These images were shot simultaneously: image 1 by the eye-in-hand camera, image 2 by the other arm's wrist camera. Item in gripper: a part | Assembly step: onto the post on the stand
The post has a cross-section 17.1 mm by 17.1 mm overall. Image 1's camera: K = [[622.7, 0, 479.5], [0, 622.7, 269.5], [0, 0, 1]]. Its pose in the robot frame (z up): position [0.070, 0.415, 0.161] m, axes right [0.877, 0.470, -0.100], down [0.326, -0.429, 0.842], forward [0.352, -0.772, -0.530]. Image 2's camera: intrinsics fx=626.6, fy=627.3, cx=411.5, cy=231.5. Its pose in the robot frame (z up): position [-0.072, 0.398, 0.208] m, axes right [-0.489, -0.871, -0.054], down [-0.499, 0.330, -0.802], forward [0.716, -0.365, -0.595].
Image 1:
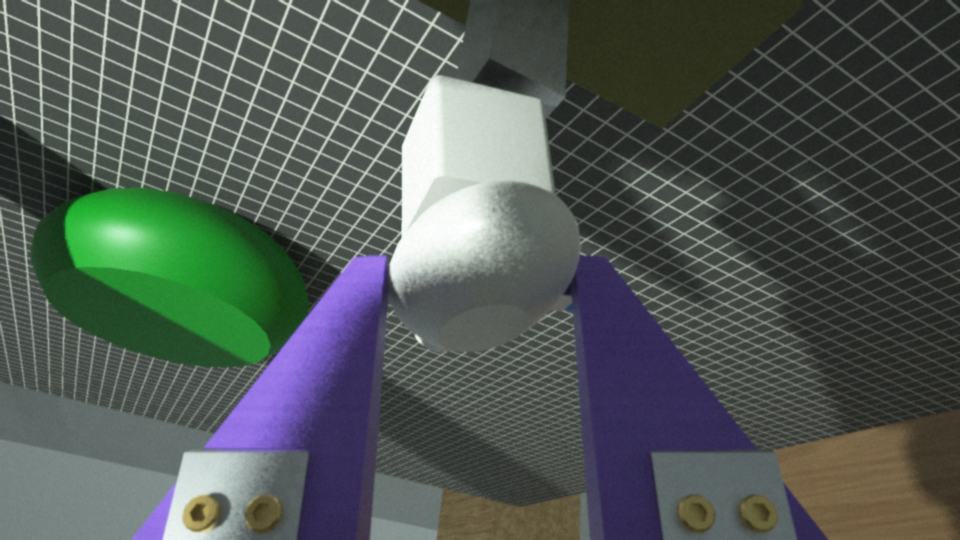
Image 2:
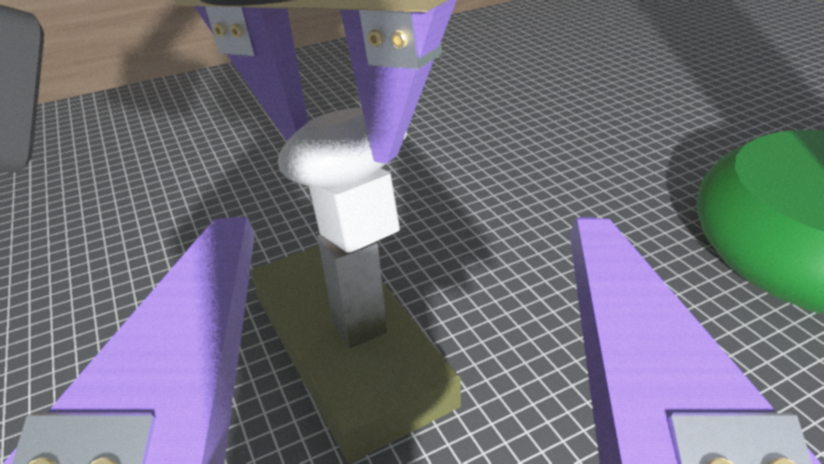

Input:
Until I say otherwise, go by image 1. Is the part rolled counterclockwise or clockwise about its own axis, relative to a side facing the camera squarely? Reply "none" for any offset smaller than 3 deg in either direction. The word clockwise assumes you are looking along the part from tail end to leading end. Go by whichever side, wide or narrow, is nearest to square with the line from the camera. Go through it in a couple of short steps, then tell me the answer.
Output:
Across its leading end, its midline runs from (415, 113) to (521, 136)
Square to the camera, that would run from (413, 128) to (526, 121)
So it's rolled about 23° clockwise
So: clockwise
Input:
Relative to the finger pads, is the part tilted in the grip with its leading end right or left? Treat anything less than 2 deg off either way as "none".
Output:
left
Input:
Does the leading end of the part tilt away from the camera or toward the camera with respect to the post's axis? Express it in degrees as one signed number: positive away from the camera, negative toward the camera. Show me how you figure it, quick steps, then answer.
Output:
If it were straight, the part would be seen about 45° from end-on
It's seen about 50° from end-on
Its tail end leans 50 - 45 = 5° away from the camera, so its leading end points toward the camera
So: -5
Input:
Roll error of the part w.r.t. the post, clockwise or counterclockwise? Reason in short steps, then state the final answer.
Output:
Across its leading end, its midline runs from (415, 113) to (521, 136)
Matched to the post, that would run from (418, 108) to (518, 140)
So it's rolled about 7° counterclockwise
So: counterclockwise
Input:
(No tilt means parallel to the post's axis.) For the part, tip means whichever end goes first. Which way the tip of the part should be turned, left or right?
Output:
It should be turned to the right.
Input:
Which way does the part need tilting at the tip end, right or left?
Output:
Right
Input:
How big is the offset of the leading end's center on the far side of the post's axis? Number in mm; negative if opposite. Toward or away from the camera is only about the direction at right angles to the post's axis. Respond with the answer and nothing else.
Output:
+0.6
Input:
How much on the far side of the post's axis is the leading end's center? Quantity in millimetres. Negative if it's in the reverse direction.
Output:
+0.6
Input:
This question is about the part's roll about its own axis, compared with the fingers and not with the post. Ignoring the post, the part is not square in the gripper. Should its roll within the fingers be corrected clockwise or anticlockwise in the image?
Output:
Anticlockwise
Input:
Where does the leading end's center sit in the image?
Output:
(470, 125)
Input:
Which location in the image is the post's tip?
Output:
(505, 106)
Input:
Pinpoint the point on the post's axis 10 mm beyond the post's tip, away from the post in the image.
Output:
(501, 142)
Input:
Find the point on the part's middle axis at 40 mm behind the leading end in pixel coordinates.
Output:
(481, 310)
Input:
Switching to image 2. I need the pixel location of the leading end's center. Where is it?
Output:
(359, 231)
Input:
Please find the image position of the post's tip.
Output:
(347, 239)
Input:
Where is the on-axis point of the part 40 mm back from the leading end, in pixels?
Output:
(338, 127)
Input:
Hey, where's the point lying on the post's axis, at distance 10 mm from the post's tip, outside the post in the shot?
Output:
(343, 217)
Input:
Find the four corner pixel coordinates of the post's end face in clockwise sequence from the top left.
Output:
(317, 235), (357, 221), (377, 243), (335, 259)
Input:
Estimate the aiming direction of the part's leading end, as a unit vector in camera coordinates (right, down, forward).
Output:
[0.14, 0.88, 0.46]
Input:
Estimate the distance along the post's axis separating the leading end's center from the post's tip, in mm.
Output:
6.0 mm
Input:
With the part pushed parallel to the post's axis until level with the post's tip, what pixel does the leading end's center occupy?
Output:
(361, 244)
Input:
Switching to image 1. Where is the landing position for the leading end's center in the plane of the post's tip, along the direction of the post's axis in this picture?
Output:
(473, 104)
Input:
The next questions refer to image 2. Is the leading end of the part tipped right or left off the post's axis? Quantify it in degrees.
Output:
right, 3 deg
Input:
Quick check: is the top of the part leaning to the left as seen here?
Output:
Yes.
